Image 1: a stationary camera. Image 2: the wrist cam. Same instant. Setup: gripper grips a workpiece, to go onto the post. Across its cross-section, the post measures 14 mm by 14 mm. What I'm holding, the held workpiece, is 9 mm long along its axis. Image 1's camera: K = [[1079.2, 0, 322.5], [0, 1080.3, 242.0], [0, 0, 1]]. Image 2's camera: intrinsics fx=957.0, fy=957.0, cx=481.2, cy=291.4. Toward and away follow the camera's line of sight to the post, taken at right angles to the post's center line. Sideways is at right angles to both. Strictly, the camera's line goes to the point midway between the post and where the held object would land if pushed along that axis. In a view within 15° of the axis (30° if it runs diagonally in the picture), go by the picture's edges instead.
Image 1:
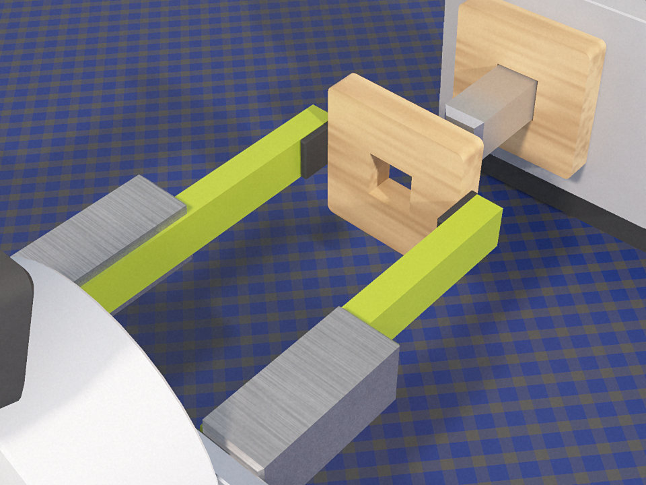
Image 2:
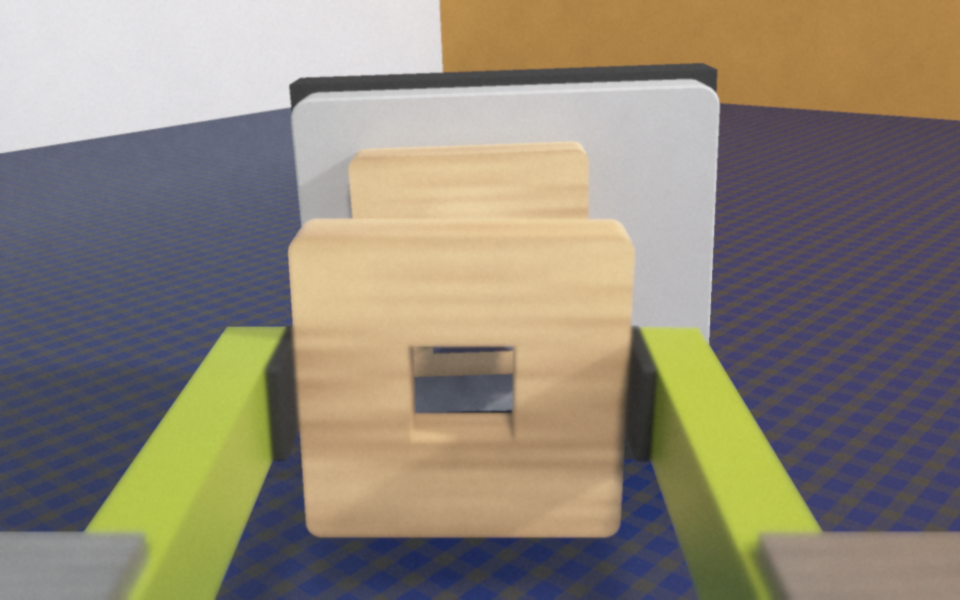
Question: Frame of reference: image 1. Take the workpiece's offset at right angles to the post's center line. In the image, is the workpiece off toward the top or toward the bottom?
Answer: Top
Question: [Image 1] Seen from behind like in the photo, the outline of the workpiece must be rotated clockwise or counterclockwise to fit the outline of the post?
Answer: counterclockwise
